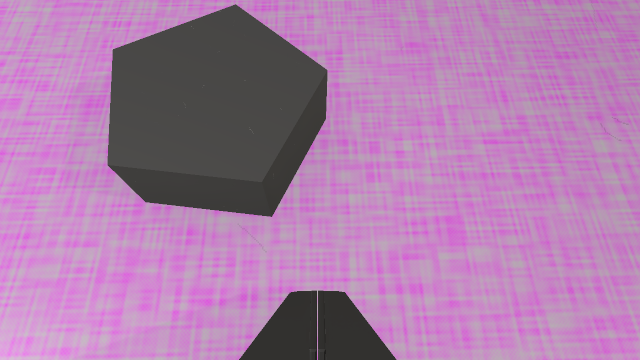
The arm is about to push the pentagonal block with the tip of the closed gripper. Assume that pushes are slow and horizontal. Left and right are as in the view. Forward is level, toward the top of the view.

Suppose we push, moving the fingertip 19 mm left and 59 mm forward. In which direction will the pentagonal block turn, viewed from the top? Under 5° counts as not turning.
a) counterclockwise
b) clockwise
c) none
a

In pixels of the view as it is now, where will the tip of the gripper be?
(265, 132)
